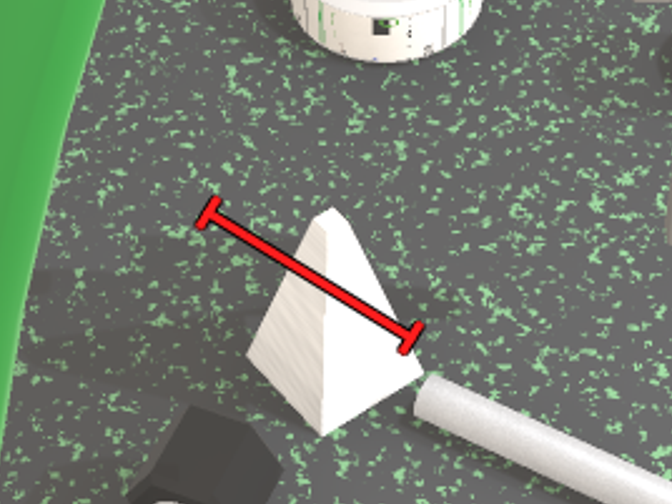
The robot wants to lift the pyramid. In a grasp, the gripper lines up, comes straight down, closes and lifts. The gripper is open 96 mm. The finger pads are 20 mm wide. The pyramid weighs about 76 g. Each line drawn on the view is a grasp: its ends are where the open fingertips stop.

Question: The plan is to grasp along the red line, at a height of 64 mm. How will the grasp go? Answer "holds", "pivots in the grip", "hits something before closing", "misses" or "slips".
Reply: holds
